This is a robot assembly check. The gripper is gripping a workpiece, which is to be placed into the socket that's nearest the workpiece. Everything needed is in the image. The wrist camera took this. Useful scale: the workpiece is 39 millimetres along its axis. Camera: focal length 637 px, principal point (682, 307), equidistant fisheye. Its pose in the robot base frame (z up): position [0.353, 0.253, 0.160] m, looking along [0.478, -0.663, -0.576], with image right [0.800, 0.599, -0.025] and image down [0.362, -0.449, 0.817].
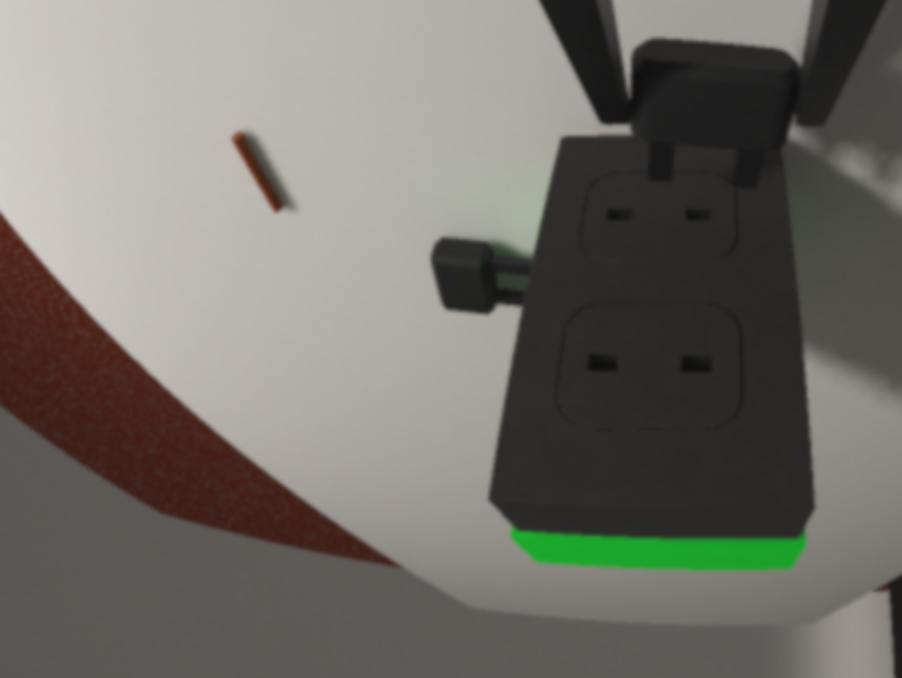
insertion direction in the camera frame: [0.03, 0.58, 0.82]
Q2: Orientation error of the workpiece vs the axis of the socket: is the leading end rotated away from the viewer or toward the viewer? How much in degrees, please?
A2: 0 degrees
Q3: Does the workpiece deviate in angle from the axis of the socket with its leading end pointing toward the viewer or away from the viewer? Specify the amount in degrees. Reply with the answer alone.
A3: 0 degrees
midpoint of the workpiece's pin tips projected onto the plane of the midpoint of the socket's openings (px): (702, 214)
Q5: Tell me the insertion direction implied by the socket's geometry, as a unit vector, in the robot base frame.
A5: [0.62, -0.79, 0.00]
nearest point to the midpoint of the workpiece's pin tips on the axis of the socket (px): (657, 179)
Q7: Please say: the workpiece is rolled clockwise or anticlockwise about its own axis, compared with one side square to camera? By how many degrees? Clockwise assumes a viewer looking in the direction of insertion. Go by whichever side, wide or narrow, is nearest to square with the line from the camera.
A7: 4 degrees anticlockwise
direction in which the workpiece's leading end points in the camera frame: [-0.07, 0.57, 0.82]
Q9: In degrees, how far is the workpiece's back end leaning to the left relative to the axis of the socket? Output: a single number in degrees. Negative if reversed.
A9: -5
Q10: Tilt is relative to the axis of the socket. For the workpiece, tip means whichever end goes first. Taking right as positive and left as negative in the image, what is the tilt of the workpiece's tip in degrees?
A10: -5°
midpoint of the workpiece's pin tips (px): (702, 180)
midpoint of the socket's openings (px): (659, 213)
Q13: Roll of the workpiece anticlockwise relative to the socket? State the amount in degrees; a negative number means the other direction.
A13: -1
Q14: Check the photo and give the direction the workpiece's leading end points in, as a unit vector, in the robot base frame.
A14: [0.55, -0.84, 0.00]
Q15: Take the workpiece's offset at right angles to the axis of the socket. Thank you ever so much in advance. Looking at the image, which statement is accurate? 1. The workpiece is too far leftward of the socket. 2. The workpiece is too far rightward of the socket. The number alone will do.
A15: 2
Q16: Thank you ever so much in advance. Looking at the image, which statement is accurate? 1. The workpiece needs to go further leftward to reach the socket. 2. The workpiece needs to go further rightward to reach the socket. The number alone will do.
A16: 1
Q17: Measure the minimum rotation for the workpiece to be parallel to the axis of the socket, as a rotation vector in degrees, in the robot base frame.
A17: [0, 0, 5]
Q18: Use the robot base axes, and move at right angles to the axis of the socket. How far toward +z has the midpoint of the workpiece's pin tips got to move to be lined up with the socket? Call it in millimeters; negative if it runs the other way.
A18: -0.5
